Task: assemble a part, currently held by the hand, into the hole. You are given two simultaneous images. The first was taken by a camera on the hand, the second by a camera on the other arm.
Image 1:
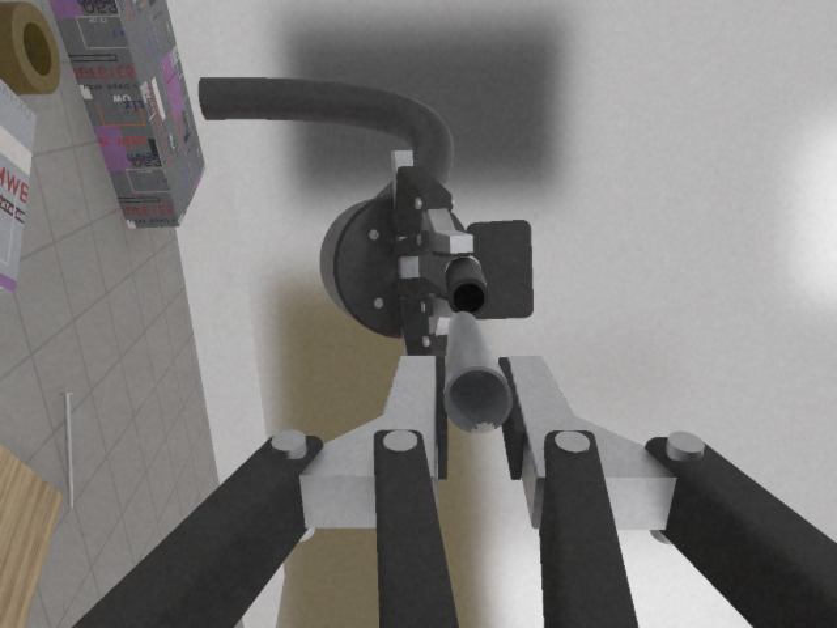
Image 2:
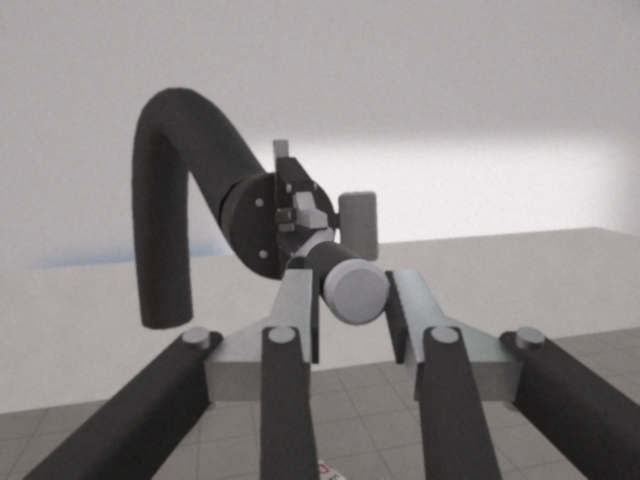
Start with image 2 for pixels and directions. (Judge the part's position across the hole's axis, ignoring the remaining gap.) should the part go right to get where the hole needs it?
yes
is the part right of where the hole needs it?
no
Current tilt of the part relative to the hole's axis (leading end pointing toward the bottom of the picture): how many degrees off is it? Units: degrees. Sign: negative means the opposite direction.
-1
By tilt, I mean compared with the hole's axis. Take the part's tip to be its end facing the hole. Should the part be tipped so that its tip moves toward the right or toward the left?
Its tip should move toward the right.
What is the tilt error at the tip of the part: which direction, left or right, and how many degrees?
Left, 14°
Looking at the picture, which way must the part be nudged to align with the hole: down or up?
Up
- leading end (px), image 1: [462, 326]
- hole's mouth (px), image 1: [468, 298]
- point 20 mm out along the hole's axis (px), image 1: [472, 317]
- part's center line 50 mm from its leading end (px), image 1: [466, 344]
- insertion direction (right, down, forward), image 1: [0.02, -0.31, 0.95]
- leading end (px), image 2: [300, 270]
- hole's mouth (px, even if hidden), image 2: [328, 264]
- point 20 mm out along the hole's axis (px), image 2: [317, 254]
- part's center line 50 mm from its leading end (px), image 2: [315, 249]
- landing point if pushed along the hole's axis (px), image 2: [303, 274]
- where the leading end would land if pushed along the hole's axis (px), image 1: [461, 318]
